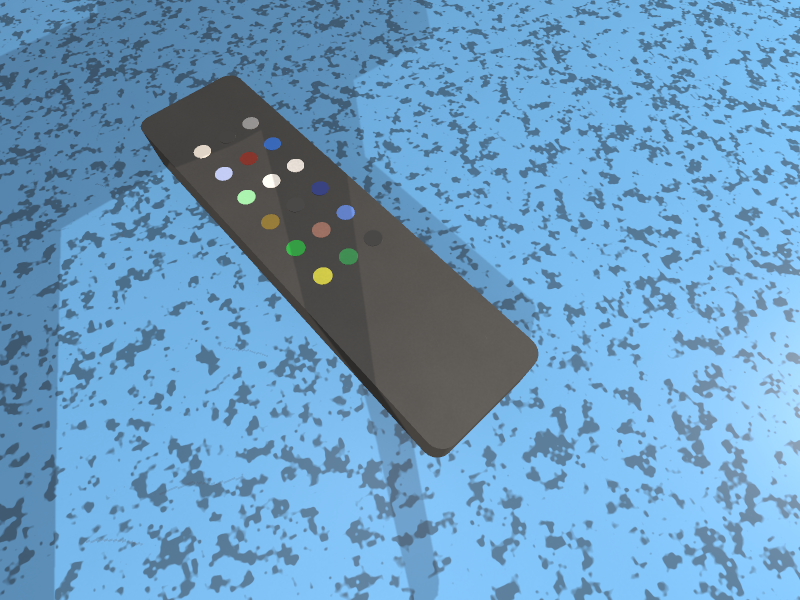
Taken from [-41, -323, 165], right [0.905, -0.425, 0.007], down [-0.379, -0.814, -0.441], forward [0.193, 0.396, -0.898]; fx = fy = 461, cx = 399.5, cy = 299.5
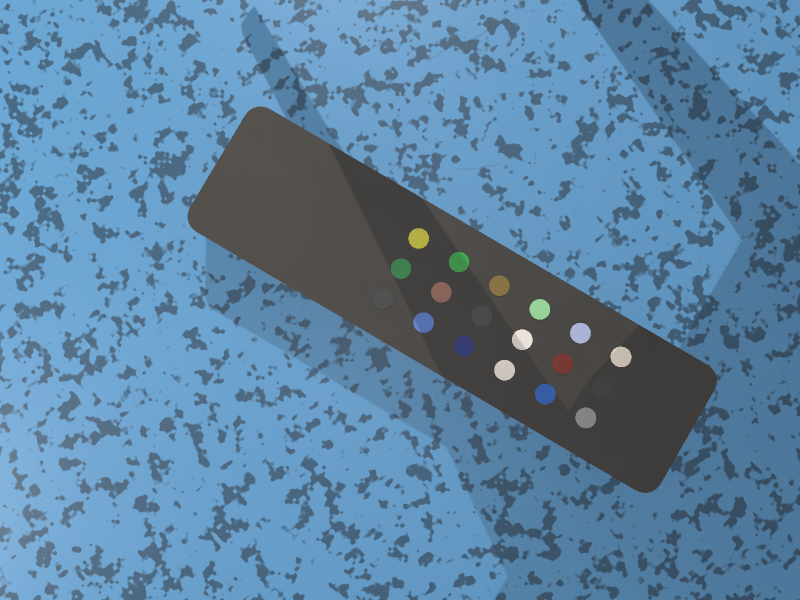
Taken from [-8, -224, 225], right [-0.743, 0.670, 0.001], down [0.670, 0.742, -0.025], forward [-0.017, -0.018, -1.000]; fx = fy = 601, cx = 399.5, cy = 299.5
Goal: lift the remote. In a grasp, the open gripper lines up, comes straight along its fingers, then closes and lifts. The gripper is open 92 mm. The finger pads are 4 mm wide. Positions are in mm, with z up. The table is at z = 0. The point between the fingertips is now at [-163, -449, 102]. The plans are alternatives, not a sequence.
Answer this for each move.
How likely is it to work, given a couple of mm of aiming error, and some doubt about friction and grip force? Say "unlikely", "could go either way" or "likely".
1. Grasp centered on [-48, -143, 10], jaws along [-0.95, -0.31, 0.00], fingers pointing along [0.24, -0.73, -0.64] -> likely
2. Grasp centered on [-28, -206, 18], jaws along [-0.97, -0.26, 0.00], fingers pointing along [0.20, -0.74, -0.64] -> could go either way
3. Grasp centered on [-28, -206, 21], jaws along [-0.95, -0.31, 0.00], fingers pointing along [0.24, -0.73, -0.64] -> unlikely
